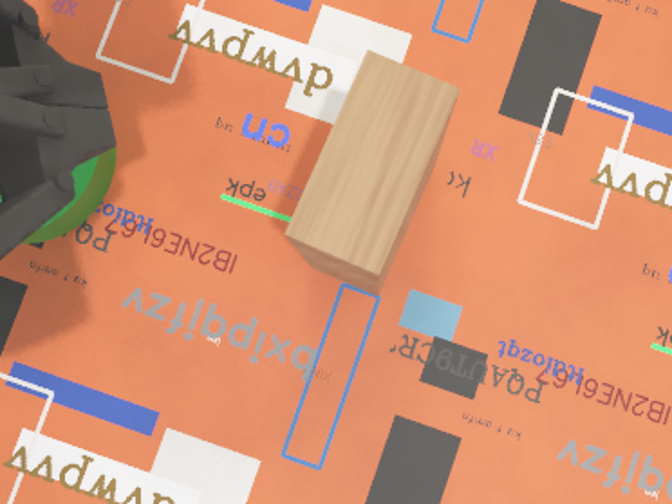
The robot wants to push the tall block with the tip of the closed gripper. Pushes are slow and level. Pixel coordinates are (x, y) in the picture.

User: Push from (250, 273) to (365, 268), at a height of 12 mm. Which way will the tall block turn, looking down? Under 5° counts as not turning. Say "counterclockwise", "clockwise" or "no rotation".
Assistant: counterclockwise

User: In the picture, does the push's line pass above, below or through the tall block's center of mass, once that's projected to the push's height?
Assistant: Below it

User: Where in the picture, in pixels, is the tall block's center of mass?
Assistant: (373, 193)

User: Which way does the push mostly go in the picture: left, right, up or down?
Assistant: right
